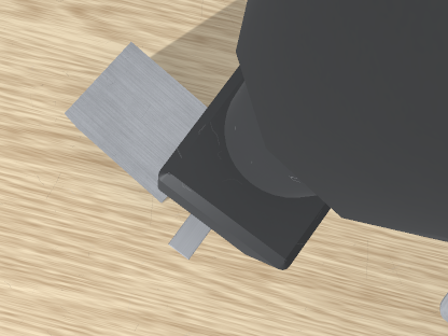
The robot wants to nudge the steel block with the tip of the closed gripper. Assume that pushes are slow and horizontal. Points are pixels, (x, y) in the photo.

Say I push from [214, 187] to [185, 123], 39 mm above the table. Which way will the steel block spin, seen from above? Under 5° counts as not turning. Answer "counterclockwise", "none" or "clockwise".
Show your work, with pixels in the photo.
In the photo, it goes mostly up.
The center of mass is at [147, 127]. Projected to the push's height, it's at [146, 122].
The push's line passes right of the center of mass.
Pushing up, right of the center of mass, turns it counterclockwise.
Answer: counterclockwise
